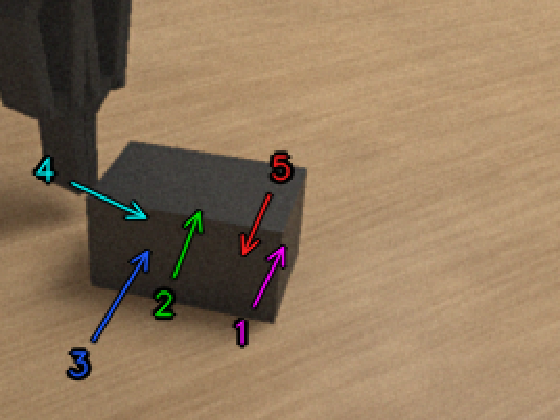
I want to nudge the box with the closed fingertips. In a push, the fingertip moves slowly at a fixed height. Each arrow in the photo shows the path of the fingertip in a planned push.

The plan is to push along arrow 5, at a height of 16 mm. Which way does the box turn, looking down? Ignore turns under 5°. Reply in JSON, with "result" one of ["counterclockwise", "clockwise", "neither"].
{"result": "clockwise"}
